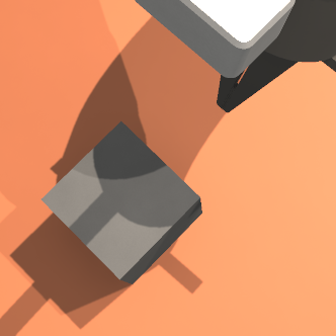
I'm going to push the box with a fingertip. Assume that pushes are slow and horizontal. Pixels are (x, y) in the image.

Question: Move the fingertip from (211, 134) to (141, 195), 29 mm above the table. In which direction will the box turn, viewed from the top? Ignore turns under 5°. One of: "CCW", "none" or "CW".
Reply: none
